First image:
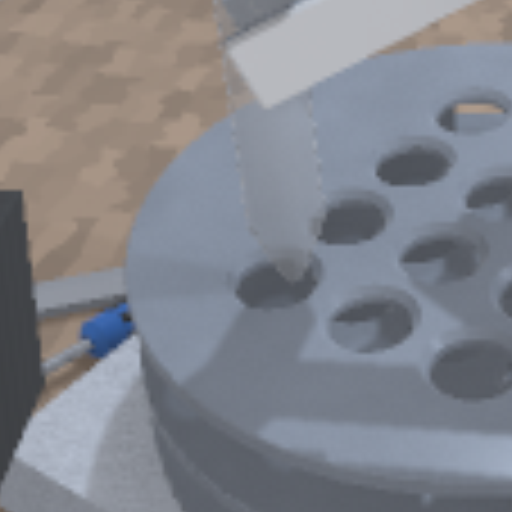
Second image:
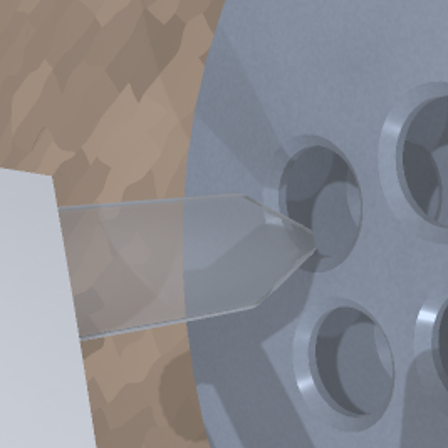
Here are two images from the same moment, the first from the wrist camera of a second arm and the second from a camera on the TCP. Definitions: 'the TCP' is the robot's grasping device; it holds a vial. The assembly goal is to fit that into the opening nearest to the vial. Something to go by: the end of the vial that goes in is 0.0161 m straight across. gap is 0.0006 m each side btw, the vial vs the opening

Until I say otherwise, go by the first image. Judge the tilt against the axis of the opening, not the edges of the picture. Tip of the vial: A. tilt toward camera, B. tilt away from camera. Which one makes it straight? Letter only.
B
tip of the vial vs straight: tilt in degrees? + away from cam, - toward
-3°
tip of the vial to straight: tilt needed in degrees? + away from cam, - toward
+3°
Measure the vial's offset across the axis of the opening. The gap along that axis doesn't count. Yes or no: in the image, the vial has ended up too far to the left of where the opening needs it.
No
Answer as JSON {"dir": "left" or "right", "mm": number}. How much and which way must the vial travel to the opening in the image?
{"dir": "left", "mm": 3.9}
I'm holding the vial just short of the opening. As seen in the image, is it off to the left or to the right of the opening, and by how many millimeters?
To the right, 3.9 mm
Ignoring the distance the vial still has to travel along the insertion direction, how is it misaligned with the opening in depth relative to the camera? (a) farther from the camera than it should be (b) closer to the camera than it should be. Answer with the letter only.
b
